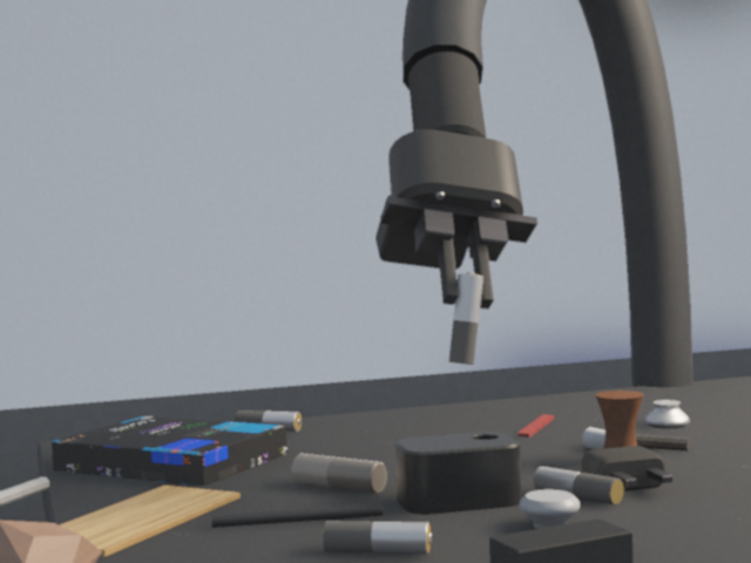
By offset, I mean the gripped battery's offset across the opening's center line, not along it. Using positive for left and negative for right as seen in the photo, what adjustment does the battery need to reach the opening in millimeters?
-12.2 mm
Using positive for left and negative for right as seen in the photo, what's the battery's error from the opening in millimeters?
+12.2 mm
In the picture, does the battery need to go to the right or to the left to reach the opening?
It needs to go to the right.
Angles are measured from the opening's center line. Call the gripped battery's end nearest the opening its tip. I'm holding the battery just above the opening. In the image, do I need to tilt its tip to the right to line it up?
Yes
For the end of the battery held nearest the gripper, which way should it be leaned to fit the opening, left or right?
left
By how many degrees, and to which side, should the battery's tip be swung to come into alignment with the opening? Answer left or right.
8 degrees, right
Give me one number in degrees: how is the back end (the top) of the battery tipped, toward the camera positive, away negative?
-7°
